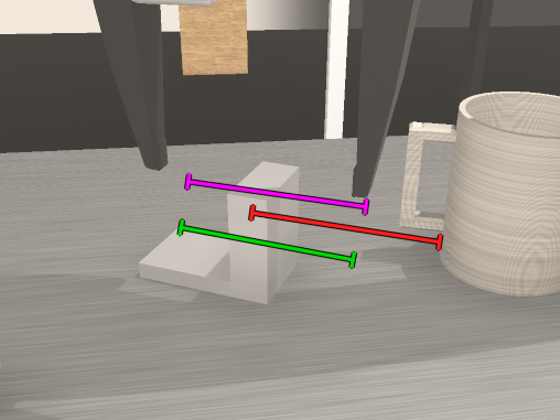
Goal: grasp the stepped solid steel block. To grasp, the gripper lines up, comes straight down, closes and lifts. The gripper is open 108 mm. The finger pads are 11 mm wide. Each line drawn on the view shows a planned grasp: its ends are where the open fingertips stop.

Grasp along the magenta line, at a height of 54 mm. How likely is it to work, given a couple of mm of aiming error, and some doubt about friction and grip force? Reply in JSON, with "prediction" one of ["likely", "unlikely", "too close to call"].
{"prediction": "likely"}
